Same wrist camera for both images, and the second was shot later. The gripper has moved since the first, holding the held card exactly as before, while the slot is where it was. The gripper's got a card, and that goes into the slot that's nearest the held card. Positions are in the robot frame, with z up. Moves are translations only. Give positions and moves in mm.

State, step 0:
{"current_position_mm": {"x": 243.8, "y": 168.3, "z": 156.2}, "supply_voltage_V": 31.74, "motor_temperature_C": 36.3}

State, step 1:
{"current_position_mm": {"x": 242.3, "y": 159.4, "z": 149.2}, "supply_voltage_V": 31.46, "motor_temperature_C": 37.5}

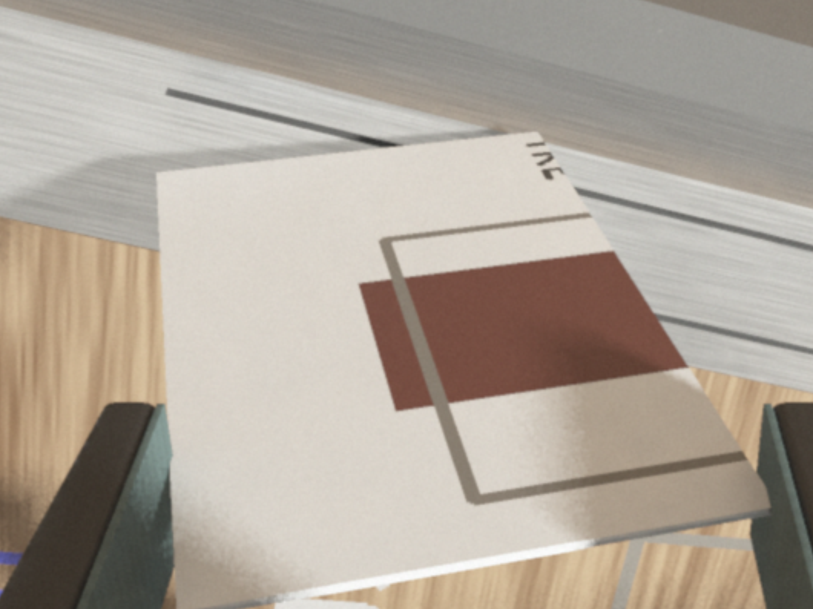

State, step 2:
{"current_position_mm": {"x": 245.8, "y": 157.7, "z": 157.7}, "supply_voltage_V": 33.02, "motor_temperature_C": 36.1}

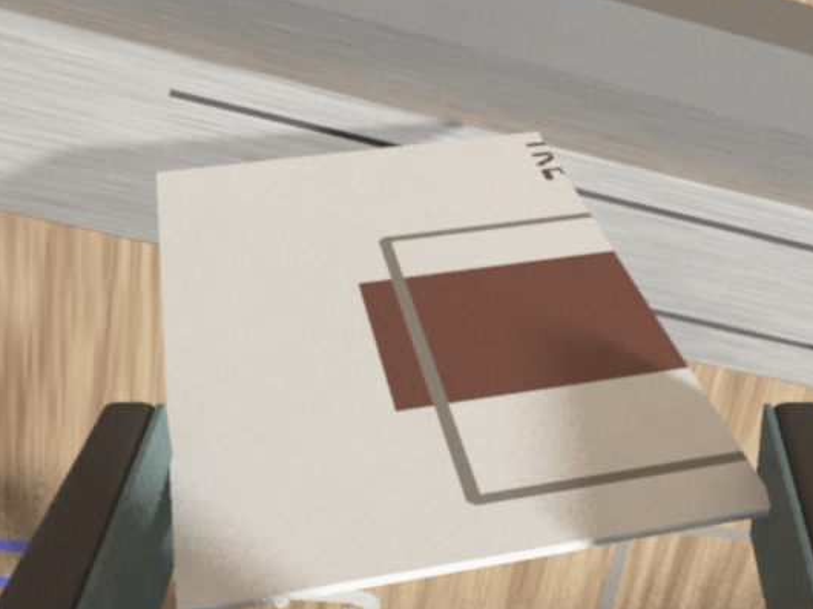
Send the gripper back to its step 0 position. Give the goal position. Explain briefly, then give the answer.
Now at {"x": 245.8, "y": 157.7, "z": 157.7}
Move by {"x": -2.0, "y": 10.6, "z": -1.5}
x: 245.8 - 2.0 = 243.8
y: 157.7 + 10.6 = 168.3
z: 157.7 - 1.5 = 156.2
Final answer: {"x": 243.8, "y": 168.3, "z": 156.2}
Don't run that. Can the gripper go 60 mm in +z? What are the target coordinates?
{"x": 245.8, "y": 157.7, "z": 217.7}
